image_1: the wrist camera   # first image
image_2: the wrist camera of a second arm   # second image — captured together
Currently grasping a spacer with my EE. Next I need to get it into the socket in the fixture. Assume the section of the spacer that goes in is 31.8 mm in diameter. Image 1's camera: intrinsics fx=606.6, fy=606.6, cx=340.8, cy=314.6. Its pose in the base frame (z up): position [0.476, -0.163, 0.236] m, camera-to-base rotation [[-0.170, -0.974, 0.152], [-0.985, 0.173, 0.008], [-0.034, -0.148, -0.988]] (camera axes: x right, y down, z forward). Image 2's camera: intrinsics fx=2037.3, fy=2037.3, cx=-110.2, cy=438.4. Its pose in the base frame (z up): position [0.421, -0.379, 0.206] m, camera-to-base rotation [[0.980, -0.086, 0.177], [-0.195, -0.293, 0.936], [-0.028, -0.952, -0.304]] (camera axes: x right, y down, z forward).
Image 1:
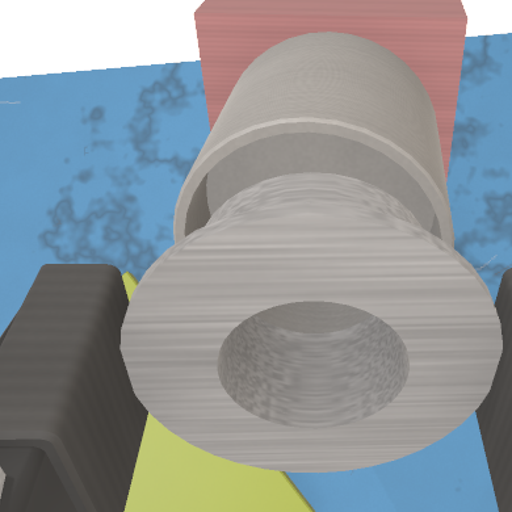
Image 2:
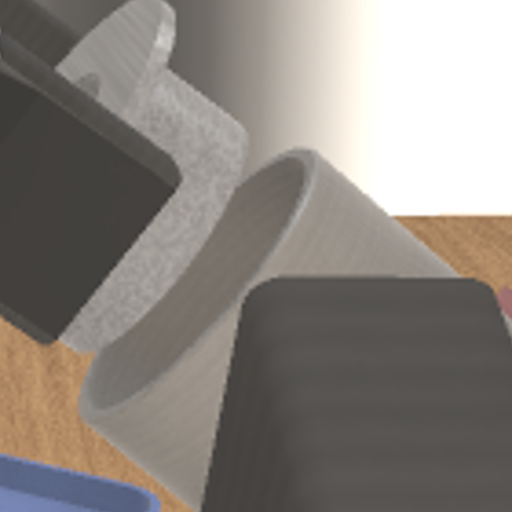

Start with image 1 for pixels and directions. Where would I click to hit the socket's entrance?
x=312, y=254
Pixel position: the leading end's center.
x=314, y=276
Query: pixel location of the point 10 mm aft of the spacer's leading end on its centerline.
x=314, y=329
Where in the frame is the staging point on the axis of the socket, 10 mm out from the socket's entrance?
x=305, y=297
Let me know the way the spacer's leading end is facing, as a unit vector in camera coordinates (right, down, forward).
[-0.03, -0.69, 0.72]
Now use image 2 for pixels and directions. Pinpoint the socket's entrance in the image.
x=192, y=283
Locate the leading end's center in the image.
x=155, y=237
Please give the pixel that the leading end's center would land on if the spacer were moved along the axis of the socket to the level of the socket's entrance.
x=200, y=275
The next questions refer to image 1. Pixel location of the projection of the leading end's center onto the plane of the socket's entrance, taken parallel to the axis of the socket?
x=318, y=247
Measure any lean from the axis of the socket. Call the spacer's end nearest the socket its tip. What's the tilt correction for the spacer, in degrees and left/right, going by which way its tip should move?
5° right
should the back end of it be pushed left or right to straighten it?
left
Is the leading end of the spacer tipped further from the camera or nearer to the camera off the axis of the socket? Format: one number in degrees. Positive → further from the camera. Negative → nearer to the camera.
-3
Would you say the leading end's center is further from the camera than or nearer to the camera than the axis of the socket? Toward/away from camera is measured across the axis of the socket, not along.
nearer
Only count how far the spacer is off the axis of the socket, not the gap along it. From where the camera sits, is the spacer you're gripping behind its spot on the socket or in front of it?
In front
